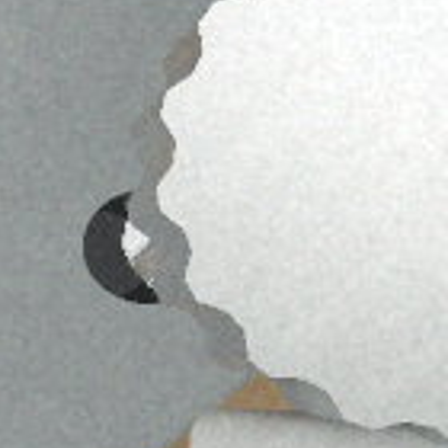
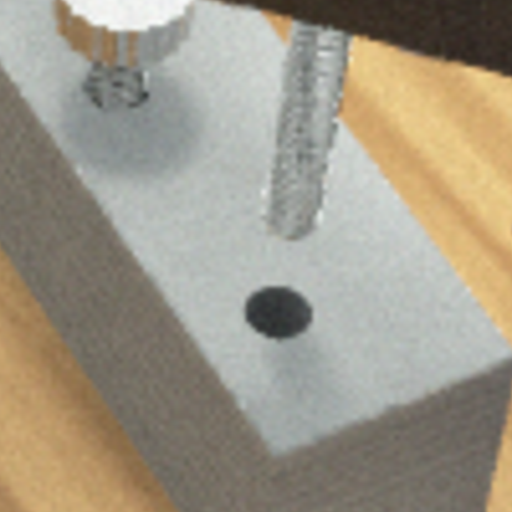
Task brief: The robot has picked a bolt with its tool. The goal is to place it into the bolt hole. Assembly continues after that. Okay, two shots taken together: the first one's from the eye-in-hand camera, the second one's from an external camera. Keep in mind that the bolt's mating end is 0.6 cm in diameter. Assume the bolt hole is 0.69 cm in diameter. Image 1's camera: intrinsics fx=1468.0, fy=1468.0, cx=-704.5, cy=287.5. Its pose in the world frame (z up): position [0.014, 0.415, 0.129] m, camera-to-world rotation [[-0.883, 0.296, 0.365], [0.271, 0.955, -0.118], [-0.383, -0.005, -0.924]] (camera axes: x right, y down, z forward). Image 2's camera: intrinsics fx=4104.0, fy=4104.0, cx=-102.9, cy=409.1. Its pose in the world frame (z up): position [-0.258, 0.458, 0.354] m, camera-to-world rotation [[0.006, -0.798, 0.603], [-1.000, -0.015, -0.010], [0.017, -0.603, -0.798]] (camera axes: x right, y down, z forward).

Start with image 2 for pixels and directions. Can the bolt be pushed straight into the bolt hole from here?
Yes. It's lined up and straight, so slide it straight in.
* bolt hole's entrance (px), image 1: [147, 246]
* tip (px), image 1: [189, 239]
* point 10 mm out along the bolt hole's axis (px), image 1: [176, 240]
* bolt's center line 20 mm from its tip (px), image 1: [284, 213]
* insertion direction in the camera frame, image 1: [0.38, 0.01, 0.92]
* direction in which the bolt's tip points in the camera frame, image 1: [0.38, 0.02, 0.92]
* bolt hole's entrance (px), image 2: [278, 312]
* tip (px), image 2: [290, 218]
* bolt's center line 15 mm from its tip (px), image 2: [307, 118]
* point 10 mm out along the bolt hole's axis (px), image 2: [287, 249]
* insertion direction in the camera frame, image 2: [-0.02, 0.60, 0.80]
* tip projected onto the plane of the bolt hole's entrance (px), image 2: [277, 311]
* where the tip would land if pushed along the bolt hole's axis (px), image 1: [145, 248]

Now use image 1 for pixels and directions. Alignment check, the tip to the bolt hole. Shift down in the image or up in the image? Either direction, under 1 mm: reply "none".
none
